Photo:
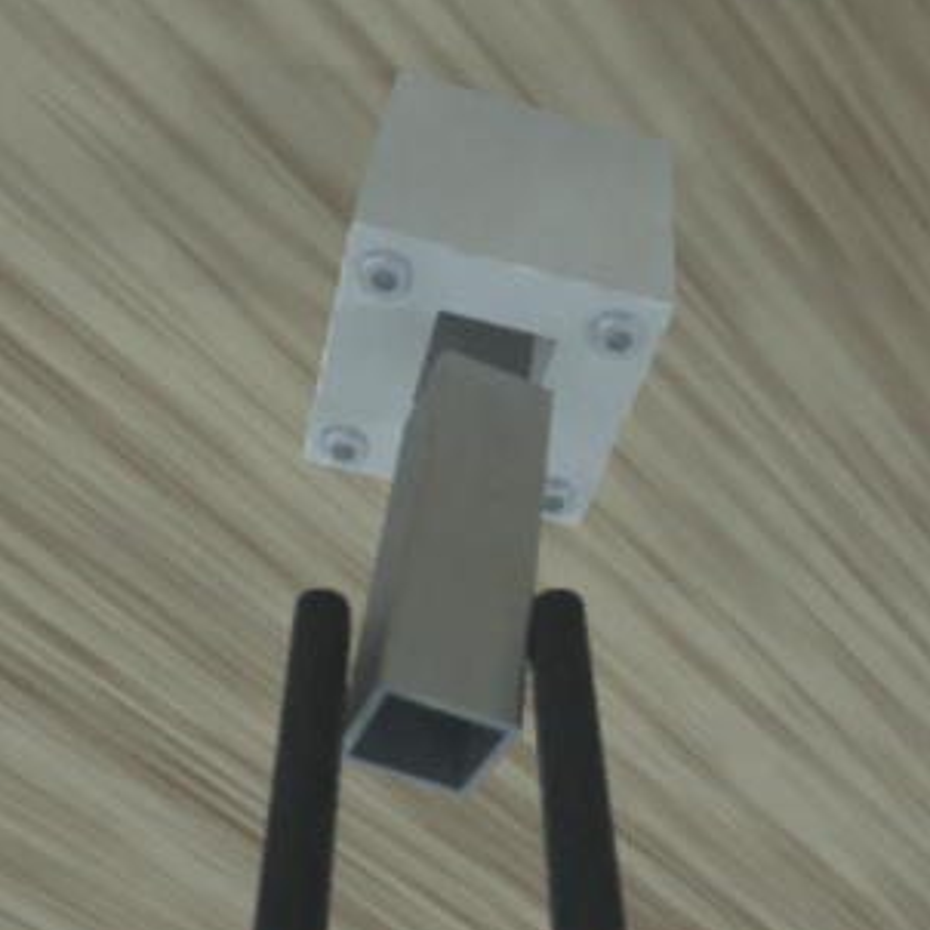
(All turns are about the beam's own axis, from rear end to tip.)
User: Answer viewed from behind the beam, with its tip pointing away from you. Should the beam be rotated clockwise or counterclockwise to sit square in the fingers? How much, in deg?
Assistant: 21° counterclockwise
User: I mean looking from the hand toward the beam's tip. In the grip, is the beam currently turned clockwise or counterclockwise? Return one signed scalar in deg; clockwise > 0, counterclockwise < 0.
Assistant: 21
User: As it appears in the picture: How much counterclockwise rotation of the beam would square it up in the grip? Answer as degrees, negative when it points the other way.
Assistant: 21
